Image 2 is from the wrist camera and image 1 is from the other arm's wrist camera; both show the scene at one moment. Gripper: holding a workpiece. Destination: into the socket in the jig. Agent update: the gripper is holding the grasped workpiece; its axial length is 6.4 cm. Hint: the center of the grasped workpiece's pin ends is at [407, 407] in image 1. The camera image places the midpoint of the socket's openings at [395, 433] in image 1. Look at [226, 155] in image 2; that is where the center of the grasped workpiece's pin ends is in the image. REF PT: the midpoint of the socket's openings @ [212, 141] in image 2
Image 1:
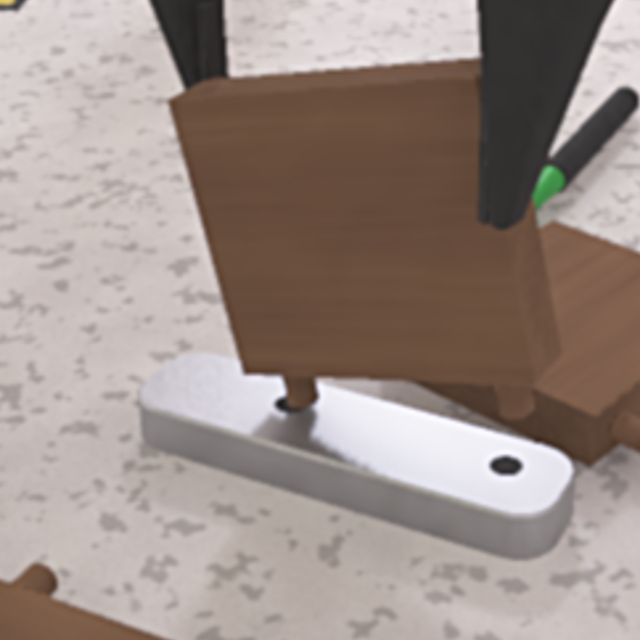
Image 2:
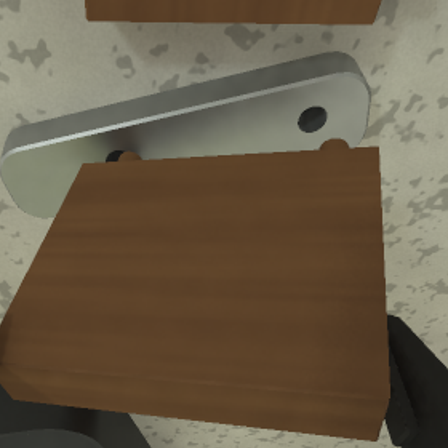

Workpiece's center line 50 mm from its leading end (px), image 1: [348, 156]
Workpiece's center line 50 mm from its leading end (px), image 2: [183, 327]
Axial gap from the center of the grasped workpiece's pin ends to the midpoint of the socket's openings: 0.007 m
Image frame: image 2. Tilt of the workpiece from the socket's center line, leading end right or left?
Right
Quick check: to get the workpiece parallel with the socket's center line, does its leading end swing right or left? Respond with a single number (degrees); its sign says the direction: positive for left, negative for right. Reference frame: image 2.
14
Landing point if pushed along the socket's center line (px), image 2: [223, 138]
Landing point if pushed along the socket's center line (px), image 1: [407, 437]
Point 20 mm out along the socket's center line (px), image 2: [220, 195]
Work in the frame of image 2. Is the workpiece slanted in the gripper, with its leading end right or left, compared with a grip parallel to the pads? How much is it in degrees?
Right, 14 deg
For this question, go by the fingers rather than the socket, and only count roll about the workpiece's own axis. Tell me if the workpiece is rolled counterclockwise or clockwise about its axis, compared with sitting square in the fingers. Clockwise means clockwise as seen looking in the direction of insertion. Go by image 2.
Counterclockwise
